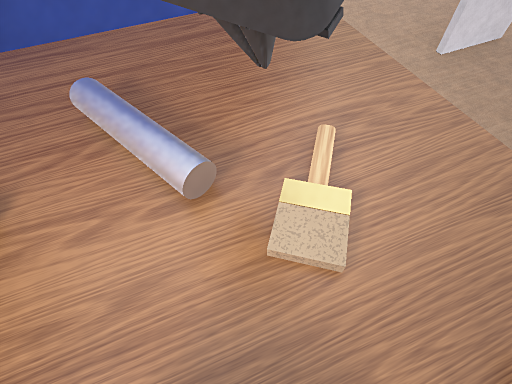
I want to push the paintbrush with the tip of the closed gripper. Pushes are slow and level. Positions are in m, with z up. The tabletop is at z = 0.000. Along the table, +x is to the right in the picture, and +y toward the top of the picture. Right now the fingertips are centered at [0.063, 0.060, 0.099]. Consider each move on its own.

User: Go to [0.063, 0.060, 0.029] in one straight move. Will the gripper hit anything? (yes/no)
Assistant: no

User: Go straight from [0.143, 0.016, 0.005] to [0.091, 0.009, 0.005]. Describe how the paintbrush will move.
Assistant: It slides, and turns counterclockwise by about 20° (seen from above).

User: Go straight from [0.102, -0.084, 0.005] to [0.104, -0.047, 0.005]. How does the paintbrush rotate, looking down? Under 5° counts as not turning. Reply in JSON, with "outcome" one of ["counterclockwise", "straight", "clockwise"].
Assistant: {"outcome": "straight"}

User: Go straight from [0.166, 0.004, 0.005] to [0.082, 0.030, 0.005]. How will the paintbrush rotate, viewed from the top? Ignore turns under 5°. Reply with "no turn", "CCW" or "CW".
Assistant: CCW

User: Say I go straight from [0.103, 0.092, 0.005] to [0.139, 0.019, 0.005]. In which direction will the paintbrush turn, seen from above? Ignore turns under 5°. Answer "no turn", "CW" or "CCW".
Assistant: CW
